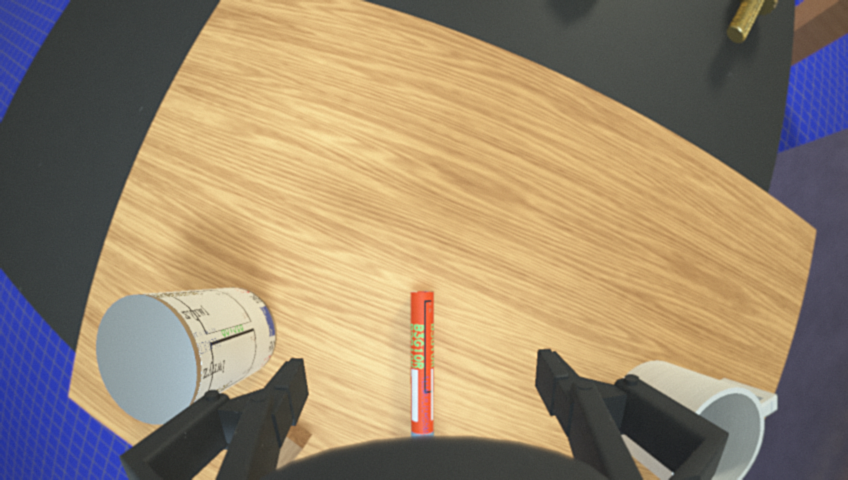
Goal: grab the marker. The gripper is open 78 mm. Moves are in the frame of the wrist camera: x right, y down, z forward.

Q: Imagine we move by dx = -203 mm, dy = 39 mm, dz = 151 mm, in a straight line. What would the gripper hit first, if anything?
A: The can

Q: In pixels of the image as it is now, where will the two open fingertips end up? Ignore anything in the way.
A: (129, 343) and (206, 348)
